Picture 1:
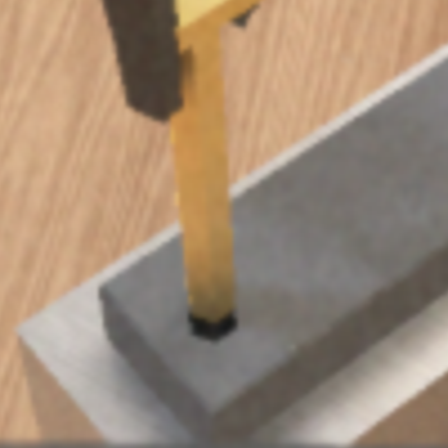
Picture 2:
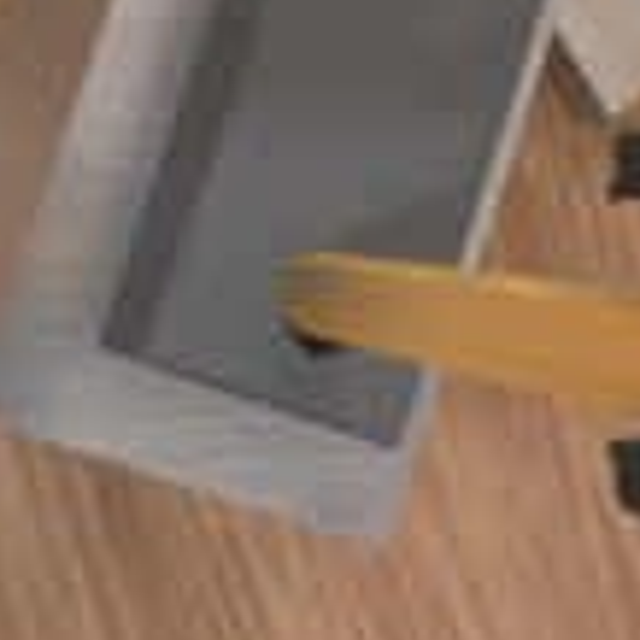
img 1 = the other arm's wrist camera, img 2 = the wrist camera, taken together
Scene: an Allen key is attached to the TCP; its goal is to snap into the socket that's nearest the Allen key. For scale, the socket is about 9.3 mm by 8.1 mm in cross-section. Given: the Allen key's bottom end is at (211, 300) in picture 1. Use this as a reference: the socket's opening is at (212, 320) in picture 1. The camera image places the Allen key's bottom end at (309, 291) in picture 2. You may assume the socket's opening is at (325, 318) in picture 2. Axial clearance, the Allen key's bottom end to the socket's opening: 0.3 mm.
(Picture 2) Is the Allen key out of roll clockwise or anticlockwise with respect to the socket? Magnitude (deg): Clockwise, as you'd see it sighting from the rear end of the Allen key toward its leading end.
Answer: anticlockwise, 0.3°
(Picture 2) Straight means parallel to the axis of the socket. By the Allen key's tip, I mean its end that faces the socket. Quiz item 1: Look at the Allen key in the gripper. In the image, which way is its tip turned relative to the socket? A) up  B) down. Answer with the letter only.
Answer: A
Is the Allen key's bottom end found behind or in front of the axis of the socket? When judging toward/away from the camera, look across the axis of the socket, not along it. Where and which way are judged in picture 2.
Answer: in front
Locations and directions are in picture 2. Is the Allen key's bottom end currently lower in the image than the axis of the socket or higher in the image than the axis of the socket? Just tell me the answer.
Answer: higher
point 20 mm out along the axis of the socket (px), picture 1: (210, 256)
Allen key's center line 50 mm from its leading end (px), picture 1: (197, 127)
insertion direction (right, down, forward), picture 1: [0.02, 0.58, 0.82]
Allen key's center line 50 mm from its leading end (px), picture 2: (570, 341)
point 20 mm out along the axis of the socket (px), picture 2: (412, 332)
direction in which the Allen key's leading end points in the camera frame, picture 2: [-0.27, -0.03, 0.96]
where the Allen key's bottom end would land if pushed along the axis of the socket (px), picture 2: (308, 291)
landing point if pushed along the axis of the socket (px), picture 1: (212, 301)
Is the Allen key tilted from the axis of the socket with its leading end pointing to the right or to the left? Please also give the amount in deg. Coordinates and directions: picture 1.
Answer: right, 1.4°
